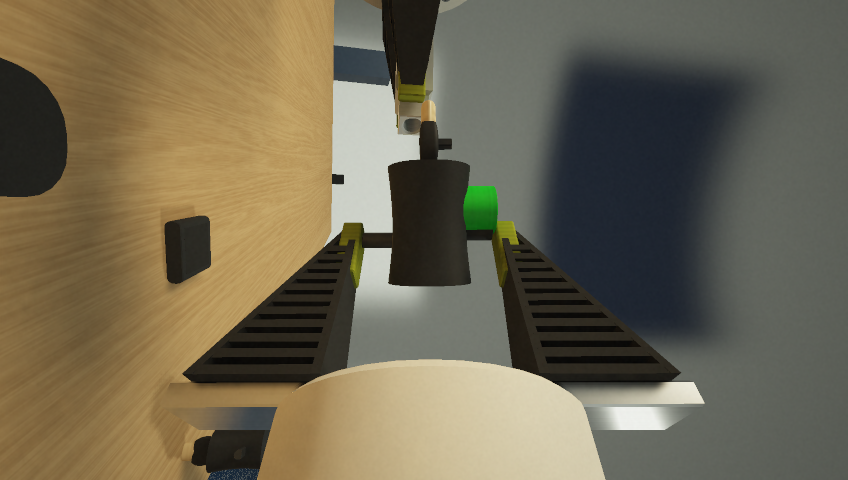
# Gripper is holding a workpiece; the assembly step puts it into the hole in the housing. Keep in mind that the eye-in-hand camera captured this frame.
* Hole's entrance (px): [412, 126]
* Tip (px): [428, 107]
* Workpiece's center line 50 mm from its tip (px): [429, 239]
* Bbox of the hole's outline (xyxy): [403, 119, 420, 133]
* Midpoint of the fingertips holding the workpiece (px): [428, 230]
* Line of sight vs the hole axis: 67°
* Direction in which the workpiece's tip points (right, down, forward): [-0.01, -1.00, 0.03]
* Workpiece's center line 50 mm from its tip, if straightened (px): [426, 239]
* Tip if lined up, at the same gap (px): [412, 127]
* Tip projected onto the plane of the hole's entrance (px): [428, 106]
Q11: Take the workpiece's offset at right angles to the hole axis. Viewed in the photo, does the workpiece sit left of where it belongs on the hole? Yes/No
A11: No
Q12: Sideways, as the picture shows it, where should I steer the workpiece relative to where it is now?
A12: Further left
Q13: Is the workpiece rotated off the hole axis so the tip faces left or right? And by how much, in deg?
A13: Left, 1°
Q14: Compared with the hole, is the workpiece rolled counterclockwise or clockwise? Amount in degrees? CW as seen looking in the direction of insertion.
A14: Counterclockwise, 6°
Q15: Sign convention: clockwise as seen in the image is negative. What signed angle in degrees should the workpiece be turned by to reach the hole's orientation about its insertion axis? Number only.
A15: -6
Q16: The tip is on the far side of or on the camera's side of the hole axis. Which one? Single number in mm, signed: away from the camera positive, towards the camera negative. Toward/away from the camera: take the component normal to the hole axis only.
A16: -19.7
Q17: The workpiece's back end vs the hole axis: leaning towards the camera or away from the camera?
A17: Away
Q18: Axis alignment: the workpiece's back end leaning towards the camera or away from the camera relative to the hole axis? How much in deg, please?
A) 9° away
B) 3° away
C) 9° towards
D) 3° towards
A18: B
